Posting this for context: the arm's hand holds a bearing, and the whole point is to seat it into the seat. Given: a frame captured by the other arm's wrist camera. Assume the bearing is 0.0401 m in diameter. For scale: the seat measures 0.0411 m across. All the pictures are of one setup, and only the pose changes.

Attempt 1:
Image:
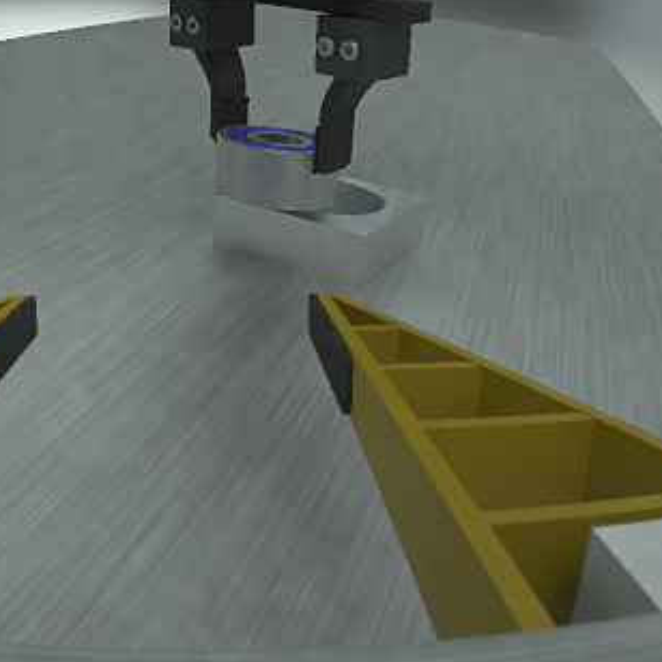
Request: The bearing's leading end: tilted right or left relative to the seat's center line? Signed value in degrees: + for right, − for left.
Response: -2.0
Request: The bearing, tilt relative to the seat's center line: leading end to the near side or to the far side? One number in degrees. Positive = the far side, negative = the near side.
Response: -1.6
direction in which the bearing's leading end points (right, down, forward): [-0.08, 0.92, 0.39]

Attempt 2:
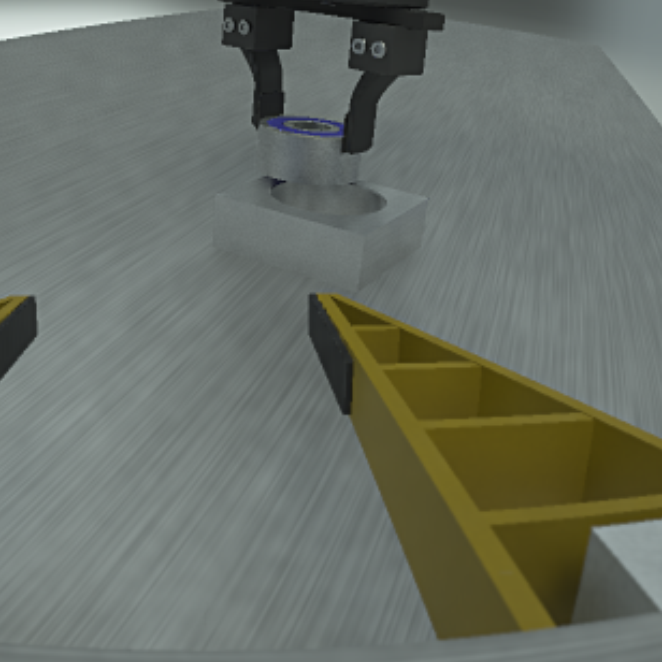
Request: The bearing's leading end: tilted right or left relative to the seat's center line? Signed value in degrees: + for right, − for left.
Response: -0.7
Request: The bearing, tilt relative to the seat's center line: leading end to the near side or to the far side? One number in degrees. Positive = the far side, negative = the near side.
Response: -1.0
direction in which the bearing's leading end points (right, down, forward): [-0.06, 0.92, 0.39]

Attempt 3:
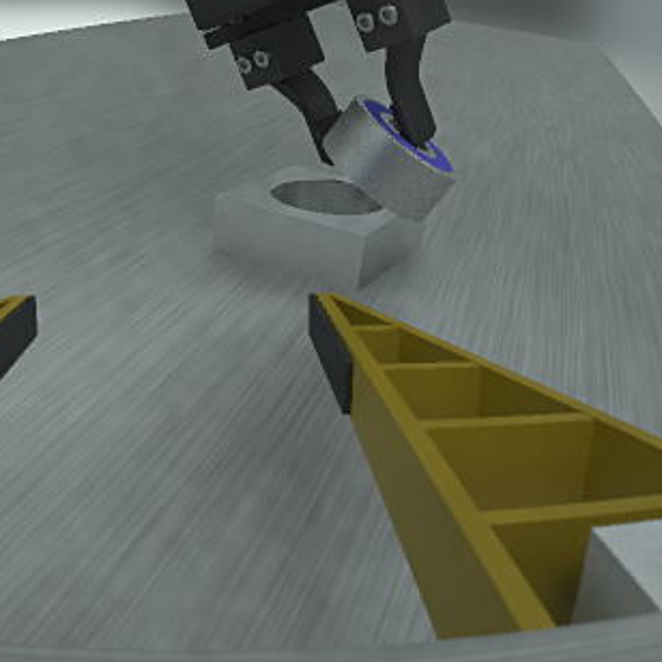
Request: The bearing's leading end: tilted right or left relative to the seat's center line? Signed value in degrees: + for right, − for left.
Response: -30.4
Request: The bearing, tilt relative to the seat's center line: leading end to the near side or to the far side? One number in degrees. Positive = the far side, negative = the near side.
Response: +2.8
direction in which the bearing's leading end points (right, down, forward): [-0.52, 0.70, 0.48]

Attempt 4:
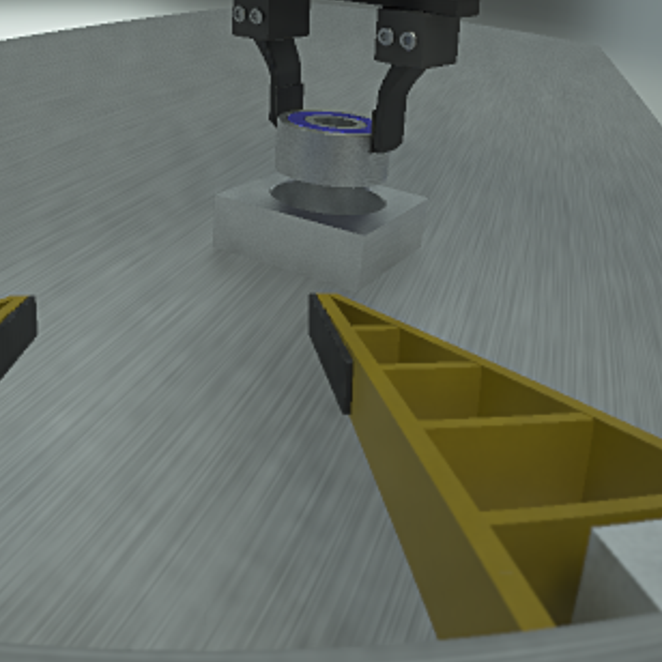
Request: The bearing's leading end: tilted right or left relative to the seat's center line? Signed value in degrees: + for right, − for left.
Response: +0.1
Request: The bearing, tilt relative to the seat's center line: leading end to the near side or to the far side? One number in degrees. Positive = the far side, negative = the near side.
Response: -0.1
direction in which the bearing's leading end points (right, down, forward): [-0.04, 0.91, 0.41]

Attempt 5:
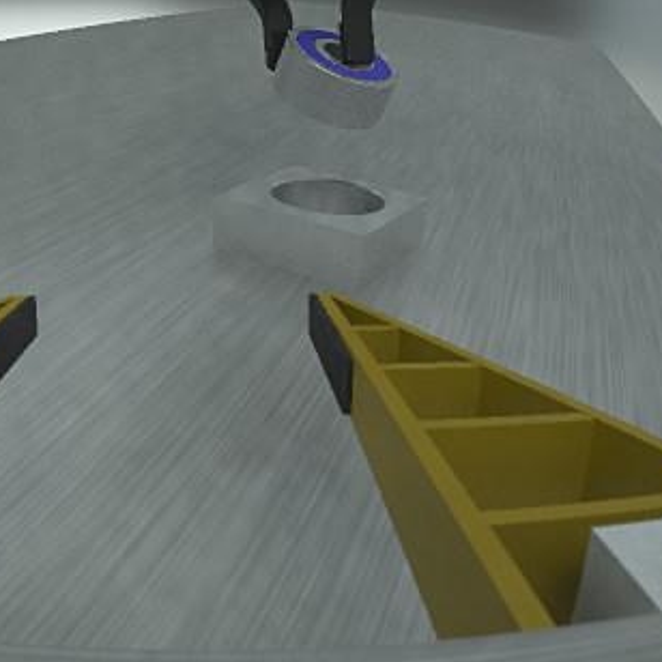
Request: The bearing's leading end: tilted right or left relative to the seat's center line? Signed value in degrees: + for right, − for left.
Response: -16.0
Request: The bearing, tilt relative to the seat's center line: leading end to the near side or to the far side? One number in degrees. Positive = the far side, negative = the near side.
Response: +15.3
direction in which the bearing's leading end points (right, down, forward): [-0.27, 0.71, 0.65]

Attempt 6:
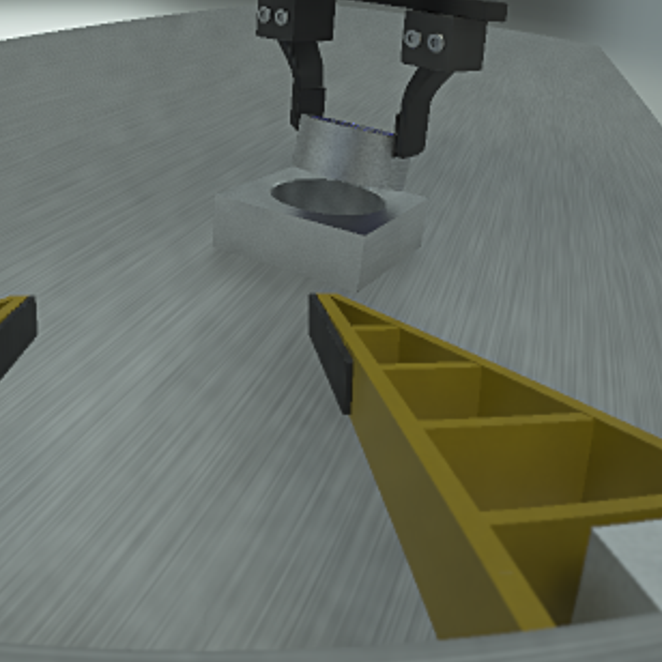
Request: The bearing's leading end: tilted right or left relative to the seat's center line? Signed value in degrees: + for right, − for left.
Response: -6.4
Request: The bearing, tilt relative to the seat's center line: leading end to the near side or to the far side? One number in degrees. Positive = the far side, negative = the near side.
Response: -9.8
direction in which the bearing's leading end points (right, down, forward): [-0.19, 0.95, 0.27]

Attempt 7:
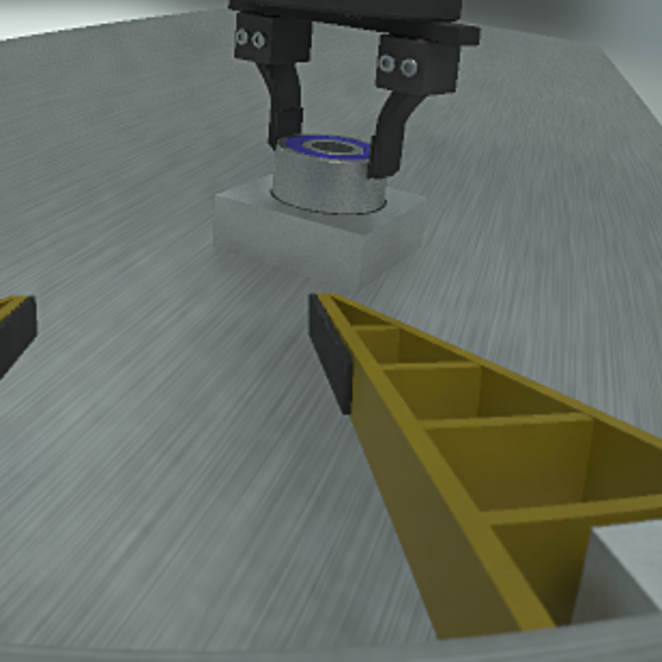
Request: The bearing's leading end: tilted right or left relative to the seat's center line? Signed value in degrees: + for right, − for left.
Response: 0.0
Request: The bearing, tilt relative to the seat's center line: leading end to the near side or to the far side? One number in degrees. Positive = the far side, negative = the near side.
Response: 0.0
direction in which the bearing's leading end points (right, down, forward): [-0.05, 0.91, 0.41]
